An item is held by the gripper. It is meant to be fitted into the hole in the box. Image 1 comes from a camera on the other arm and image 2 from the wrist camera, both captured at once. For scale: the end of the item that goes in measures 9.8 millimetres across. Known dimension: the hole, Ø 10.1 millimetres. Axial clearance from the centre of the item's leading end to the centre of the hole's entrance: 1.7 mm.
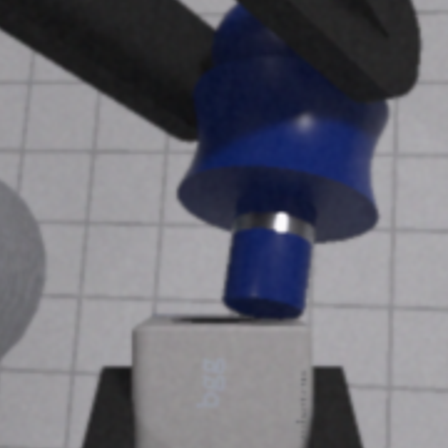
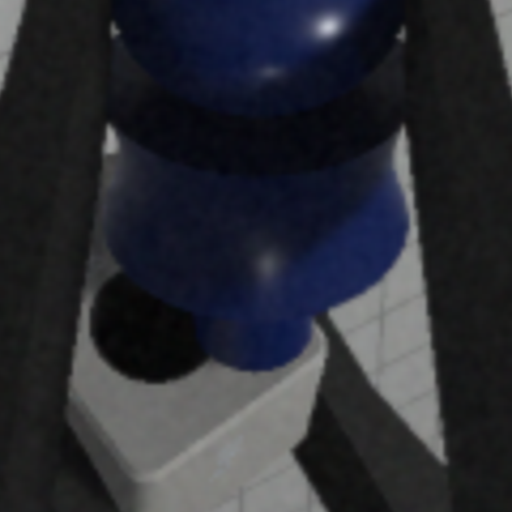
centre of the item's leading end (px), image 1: (262, 309)
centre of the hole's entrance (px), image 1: (215, 320)
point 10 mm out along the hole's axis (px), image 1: (215, 239)
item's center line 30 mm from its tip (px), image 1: (294, 79)
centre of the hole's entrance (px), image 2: (155, 320)
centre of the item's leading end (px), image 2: (254, 330)
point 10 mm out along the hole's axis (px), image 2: (160, 260)
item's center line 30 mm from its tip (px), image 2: (257, 28)
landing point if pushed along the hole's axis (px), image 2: (252, 340)
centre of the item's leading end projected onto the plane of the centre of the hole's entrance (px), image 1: (262, 323)
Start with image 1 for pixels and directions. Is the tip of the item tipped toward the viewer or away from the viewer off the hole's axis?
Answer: toward
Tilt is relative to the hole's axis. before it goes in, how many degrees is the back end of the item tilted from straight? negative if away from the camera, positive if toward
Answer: -17°
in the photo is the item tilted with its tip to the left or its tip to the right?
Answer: left
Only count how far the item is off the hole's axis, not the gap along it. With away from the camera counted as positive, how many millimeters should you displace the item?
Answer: 6.1 mm
